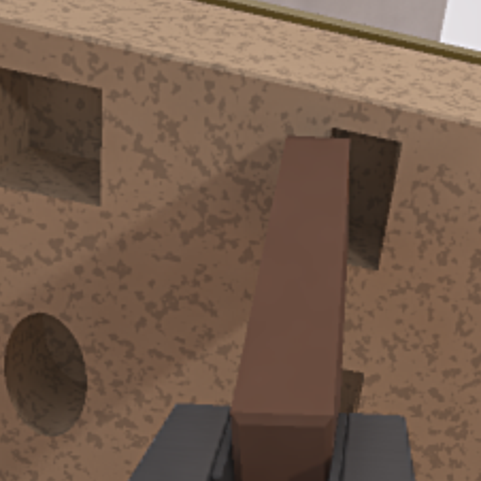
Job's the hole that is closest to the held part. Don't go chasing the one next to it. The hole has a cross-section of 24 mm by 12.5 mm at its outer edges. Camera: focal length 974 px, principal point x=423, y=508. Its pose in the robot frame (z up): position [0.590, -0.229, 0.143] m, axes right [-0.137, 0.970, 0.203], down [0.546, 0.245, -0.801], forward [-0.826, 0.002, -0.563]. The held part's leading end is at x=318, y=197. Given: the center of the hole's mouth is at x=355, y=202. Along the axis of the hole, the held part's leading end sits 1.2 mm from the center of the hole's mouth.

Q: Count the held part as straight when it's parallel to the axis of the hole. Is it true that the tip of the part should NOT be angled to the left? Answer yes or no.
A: yes
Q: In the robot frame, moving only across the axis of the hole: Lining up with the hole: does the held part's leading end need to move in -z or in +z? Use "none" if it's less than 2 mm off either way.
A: none
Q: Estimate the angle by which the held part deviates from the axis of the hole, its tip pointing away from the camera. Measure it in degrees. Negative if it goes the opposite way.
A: -4
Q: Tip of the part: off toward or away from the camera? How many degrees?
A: Toward, 4°
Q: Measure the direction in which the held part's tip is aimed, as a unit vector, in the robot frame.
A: [-0.98, -0.19, 0.07]
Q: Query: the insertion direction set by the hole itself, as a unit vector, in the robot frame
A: [-0.99, -0.14, 0.00]
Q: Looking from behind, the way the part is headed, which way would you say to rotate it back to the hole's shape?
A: Clockwise.
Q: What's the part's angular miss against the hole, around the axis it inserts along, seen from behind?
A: 8 degrees counterclockwise
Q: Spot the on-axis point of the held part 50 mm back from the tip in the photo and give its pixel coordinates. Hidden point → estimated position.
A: x=302, y=339
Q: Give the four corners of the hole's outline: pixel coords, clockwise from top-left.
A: x=331, y=127, x=402, y=142, x=378, y=270, x=312, y=257
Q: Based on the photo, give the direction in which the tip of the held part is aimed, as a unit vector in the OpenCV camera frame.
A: [-0.04, -0.64, 0.77]
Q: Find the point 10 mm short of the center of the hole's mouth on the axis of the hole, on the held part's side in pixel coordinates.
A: x=352, y=220
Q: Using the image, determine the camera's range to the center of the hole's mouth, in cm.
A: 18.5 cm
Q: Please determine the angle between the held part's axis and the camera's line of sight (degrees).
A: 22 deg
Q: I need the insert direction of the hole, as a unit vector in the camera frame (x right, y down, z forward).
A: [0.00, -0.58, 0.82]
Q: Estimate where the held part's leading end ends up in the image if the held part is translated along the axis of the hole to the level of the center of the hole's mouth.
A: x=319, y=195
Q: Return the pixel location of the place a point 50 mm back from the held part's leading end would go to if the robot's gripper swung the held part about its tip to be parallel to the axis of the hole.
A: x=287, y=312
